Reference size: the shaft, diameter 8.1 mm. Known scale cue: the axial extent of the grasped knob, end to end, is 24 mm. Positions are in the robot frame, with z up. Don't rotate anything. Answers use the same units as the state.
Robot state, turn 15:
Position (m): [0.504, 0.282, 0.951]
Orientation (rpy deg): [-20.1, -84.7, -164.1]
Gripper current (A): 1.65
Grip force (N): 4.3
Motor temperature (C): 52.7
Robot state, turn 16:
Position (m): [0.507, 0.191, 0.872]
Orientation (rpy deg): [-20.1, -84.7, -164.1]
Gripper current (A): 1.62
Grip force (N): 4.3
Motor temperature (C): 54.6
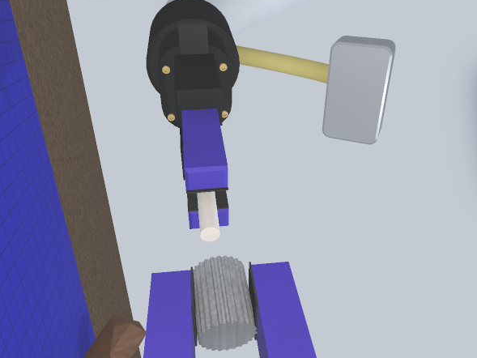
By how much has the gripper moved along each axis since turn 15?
[0.003, -0.091, -0.079]
